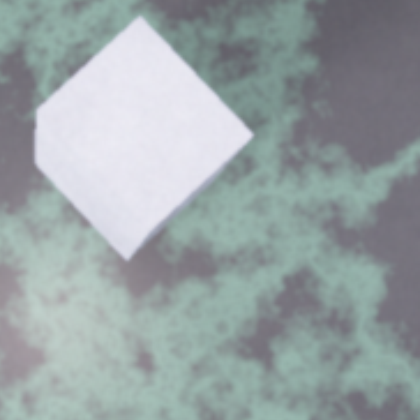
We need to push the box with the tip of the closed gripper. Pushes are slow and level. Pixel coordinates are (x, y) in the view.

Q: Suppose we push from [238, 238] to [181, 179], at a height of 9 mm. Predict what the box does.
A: It slides, and turns counterclockwise by about 15° (seen from above).
